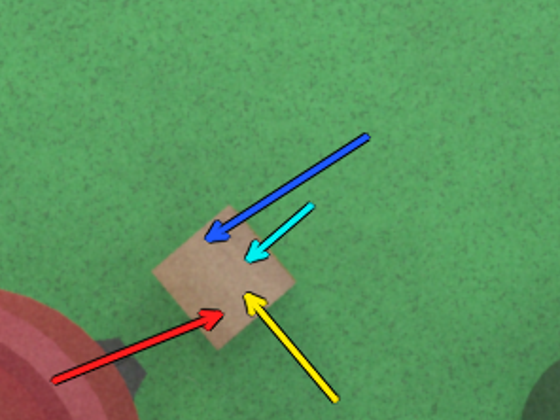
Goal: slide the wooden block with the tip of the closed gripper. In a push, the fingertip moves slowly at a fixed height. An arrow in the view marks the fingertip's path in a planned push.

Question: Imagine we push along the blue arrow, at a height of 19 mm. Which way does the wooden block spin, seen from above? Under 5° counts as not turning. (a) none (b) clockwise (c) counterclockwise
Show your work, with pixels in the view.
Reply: The push goes from (366, 136) to (209, 238).
In the view, it goes mostly left.
The center of mass is at (227, 276).
The push's line passes above the center of mass.
Pushing left, above the center of mass, turns it counterclockwise.
Answer: c
